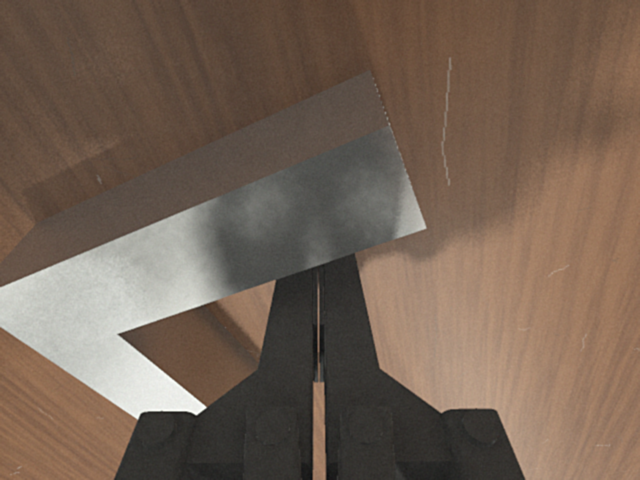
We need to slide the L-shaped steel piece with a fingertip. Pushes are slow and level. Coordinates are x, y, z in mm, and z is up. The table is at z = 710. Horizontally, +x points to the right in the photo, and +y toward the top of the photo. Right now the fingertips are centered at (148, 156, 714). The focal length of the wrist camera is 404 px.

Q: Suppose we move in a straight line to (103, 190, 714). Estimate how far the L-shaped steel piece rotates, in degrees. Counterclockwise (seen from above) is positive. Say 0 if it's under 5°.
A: 48

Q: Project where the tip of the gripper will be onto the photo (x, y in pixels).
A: (61, 138)

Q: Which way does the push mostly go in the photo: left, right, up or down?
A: left

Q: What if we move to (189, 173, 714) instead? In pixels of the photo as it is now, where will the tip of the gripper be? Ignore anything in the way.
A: (519, 215)

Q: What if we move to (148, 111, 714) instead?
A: (318, 386)

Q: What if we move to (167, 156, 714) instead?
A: (403, 277)
